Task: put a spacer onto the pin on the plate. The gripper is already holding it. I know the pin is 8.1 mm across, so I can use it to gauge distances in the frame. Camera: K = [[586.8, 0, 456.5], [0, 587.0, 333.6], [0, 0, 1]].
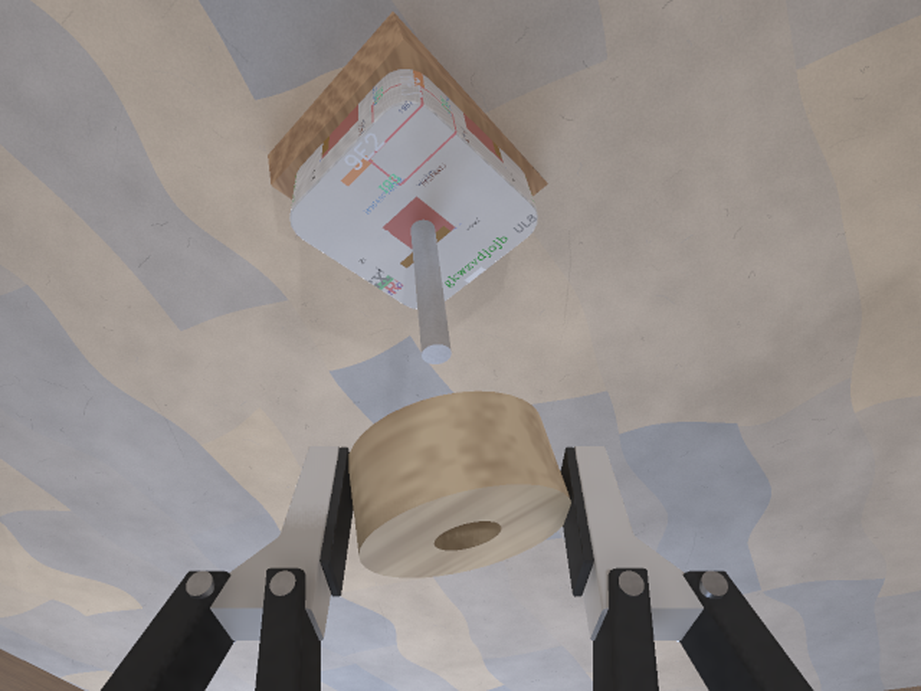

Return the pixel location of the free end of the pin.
(436, 354)
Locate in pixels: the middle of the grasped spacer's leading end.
(447, 447)
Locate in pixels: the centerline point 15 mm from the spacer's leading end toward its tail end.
(461, 507)
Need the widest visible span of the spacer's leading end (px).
197
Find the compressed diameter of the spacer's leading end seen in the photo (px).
94
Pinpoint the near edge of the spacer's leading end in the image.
(442, 394)
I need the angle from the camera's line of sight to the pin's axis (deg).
49
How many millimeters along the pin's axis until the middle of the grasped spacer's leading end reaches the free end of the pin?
29.4 mm
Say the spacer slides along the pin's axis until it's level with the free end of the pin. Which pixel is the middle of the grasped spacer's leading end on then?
(436, 354)
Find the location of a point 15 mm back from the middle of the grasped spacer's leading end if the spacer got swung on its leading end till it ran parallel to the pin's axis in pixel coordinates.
(453, 506)
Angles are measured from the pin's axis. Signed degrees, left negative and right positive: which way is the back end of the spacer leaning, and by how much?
+6°
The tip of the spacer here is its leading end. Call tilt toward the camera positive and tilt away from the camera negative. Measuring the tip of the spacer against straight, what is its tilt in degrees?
+4°
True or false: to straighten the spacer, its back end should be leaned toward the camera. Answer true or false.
true
